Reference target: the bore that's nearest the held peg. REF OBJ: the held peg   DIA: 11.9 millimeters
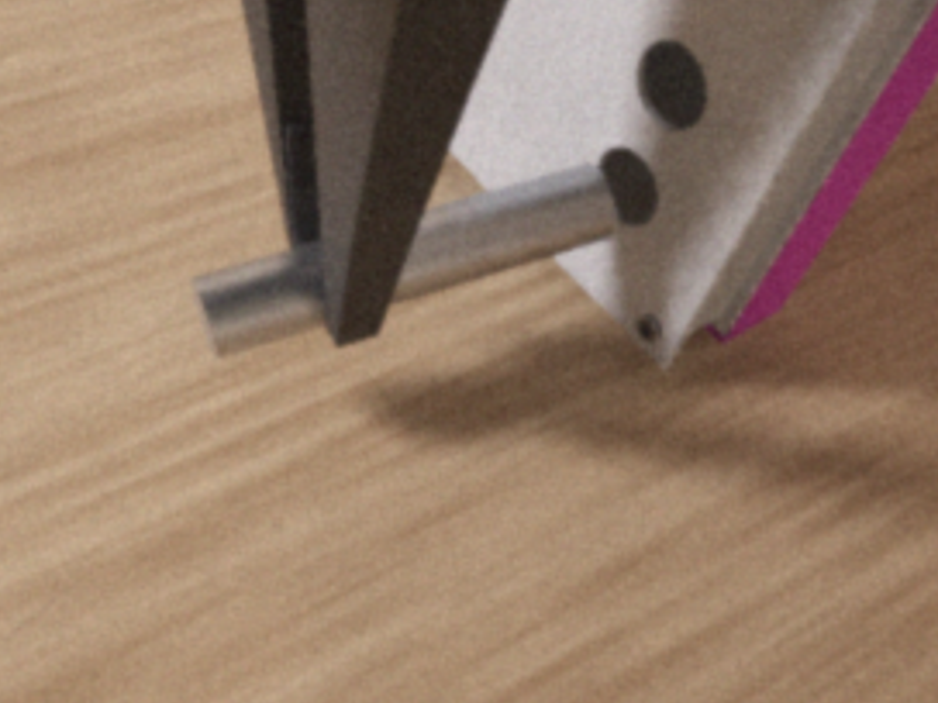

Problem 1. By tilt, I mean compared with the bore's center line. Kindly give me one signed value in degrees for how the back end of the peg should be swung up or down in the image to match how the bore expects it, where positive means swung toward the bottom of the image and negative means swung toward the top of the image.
+8°
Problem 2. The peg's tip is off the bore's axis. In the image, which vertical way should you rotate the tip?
Up
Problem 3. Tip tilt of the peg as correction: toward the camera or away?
As correction, the tip should be tilted 14° away from the camera.
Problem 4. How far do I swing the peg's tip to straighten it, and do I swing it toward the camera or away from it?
14°, away from the camera
